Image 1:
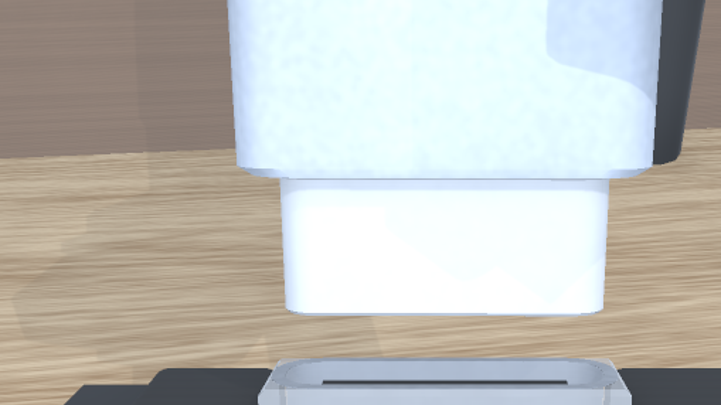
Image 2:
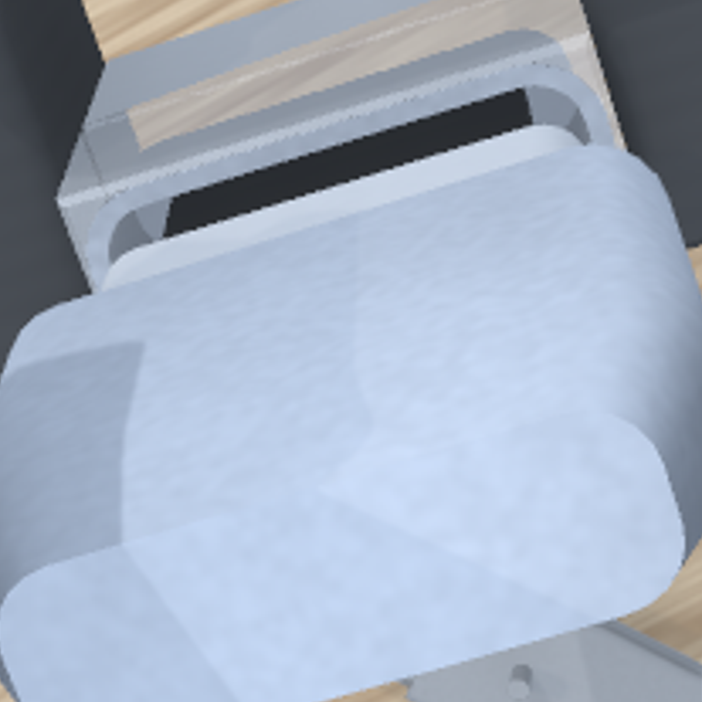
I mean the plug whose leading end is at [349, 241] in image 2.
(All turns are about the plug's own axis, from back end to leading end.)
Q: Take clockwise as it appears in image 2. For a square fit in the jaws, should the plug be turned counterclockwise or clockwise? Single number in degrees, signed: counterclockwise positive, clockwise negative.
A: -19.7
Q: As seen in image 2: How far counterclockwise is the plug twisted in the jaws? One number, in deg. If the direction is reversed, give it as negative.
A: 19.7
